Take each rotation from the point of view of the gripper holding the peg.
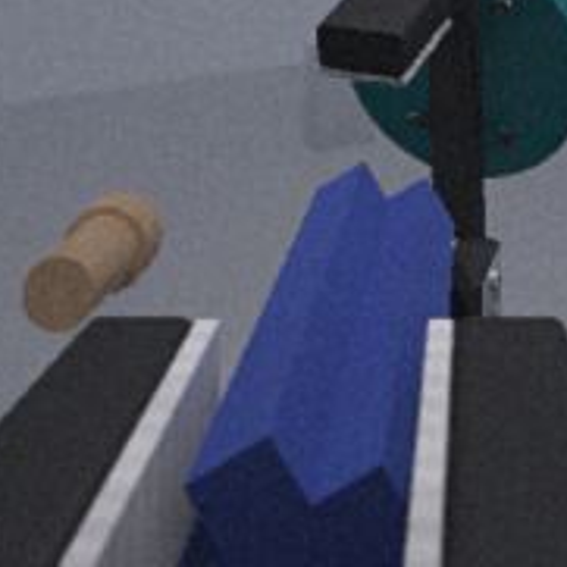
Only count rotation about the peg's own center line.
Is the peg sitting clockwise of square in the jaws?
no
